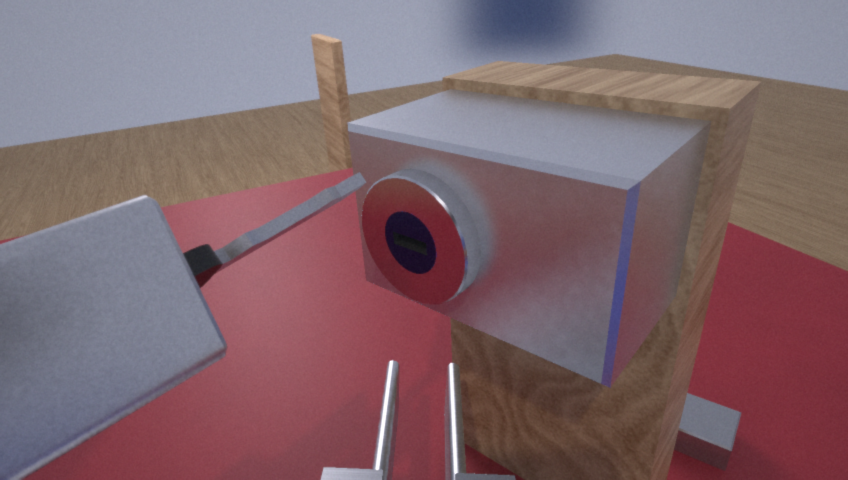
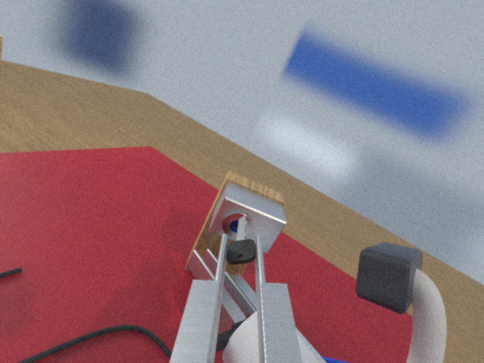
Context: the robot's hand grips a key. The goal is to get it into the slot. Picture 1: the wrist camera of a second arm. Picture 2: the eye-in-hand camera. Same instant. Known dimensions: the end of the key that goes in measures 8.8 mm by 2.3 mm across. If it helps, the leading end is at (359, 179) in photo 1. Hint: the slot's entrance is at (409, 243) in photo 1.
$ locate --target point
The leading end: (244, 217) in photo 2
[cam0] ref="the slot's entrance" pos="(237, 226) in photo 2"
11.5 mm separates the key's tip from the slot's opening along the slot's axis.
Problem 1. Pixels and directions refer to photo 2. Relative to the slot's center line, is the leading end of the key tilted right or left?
Right
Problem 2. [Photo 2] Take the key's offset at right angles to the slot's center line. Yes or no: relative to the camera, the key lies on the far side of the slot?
No
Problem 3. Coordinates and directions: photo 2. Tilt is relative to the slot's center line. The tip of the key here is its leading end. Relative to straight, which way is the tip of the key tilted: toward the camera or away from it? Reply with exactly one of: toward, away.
toward
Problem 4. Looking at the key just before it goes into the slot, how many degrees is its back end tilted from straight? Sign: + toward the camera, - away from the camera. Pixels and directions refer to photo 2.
-5.1°
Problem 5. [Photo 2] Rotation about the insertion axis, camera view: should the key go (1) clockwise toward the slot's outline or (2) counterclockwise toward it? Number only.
1
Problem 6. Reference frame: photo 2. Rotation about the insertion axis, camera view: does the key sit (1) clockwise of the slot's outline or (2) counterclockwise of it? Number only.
2
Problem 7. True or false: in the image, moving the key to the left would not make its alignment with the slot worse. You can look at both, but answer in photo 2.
True
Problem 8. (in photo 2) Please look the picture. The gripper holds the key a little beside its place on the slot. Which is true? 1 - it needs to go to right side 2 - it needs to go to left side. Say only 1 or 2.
2
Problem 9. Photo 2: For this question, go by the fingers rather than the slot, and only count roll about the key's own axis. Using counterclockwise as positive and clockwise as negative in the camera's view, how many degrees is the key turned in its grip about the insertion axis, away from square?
+14.9°
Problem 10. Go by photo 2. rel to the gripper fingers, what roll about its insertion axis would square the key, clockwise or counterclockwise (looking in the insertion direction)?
clockwise
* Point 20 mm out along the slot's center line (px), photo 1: (340, 284)
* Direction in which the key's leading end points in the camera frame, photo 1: [0.63, -0.47, 0.61]
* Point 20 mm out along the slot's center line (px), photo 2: (236, 238)
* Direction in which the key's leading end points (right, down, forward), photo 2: [0.06, -0.44, 0.89]
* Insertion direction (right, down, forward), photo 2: [0.02, -0.37, 0.93]
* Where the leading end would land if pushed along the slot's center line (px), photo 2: (244, 211)
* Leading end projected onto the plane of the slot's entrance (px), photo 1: (401, 162)
